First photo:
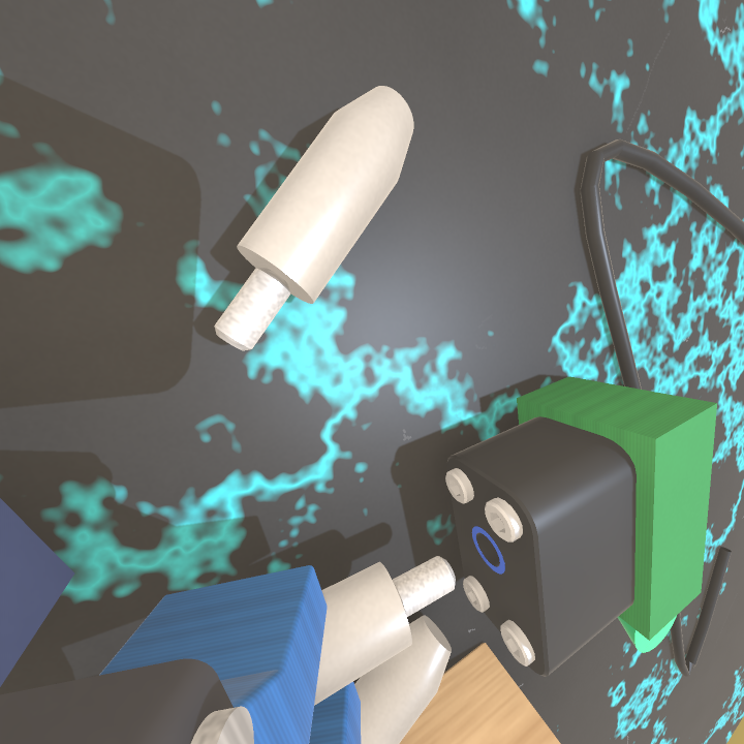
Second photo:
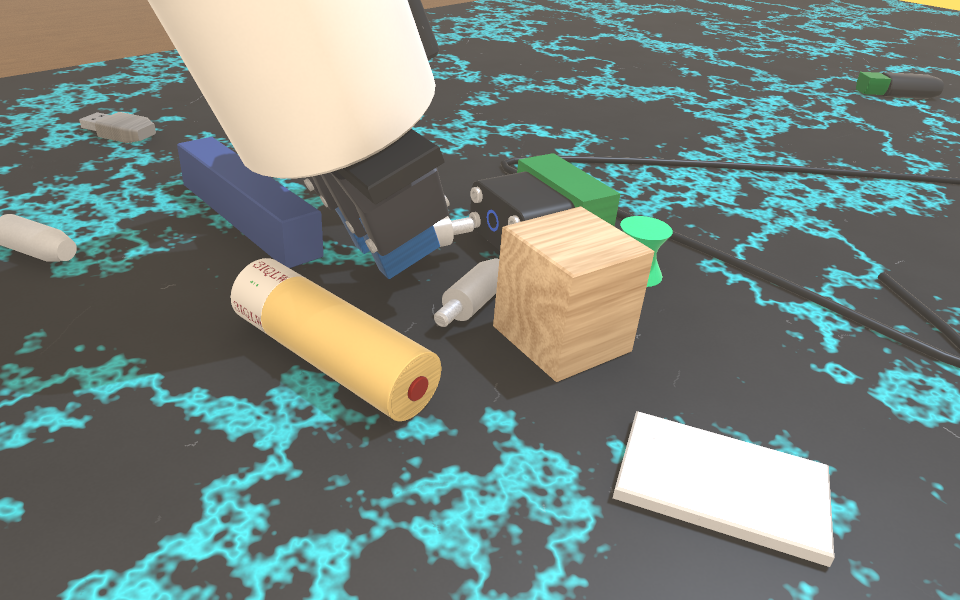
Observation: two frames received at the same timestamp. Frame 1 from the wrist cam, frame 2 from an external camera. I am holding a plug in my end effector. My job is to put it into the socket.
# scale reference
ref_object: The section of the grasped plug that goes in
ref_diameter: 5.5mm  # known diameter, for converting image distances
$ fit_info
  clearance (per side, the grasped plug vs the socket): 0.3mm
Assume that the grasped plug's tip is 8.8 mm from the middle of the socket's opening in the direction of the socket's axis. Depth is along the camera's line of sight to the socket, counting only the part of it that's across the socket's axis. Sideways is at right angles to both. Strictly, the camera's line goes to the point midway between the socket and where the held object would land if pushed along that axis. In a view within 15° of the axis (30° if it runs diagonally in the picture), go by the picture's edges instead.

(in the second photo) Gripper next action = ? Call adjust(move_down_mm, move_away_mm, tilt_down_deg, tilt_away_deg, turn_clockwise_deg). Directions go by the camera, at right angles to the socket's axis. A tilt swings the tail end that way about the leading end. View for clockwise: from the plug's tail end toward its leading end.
adjust(0.3, -0.5, 1, -2, 0)
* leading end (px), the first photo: (448, 570)
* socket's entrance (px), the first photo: (487, 549)
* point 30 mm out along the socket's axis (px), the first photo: (336, 640)
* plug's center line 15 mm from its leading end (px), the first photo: (371, 613)
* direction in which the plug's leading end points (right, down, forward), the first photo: [0.91, -0.24, 0.34]
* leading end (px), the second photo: (472, 224)
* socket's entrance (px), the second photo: (492, 220)
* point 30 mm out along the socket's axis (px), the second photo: (423, 235)
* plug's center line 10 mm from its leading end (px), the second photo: (448, 228)
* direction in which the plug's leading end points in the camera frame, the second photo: [0.88, -0.21, 0.43]
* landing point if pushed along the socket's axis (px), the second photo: (491, 219)
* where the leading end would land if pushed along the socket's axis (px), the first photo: (487, 547)

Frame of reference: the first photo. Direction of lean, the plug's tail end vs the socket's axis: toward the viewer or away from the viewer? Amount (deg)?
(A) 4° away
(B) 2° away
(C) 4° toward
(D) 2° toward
D
